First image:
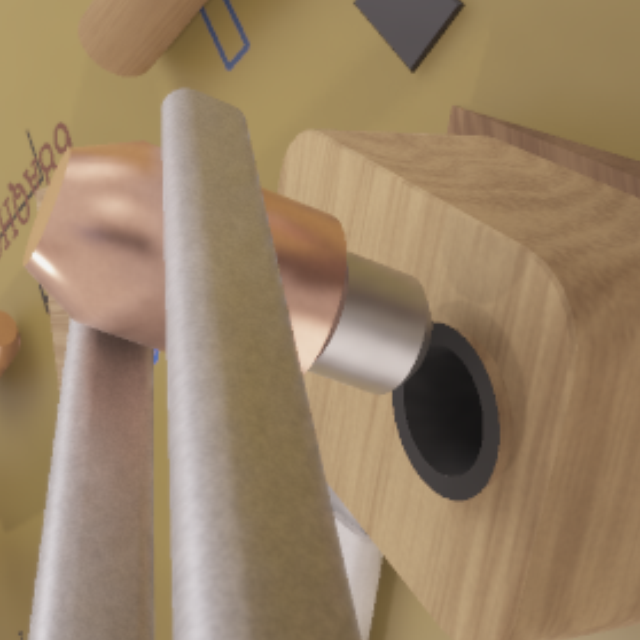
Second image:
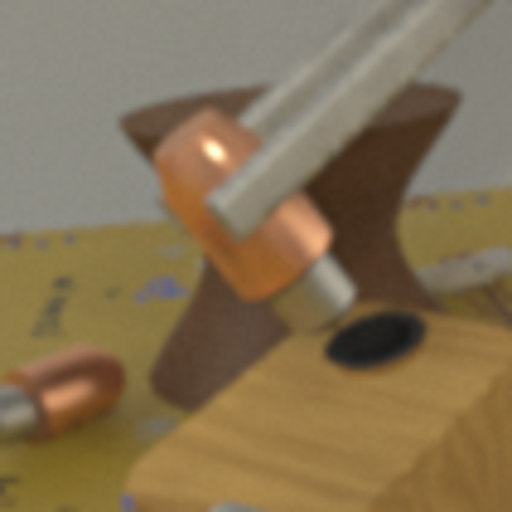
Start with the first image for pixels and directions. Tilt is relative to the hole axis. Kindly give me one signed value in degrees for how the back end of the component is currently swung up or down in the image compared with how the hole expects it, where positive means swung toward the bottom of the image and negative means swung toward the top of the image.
-21°
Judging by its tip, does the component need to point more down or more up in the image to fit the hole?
up
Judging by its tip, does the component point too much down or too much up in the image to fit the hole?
down
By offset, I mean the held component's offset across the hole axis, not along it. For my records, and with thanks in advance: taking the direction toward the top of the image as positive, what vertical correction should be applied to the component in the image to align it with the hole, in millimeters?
-7.9 mm
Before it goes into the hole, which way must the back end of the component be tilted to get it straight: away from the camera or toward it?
The back end must be tilted 2° toward the camera.
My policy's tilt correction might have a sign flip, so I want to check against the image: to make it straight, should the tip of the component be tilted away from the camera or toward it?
The tip should be tilted away from the camera.
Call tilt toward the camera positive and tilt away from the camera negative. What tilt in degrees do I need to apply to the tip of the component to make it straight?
-2°
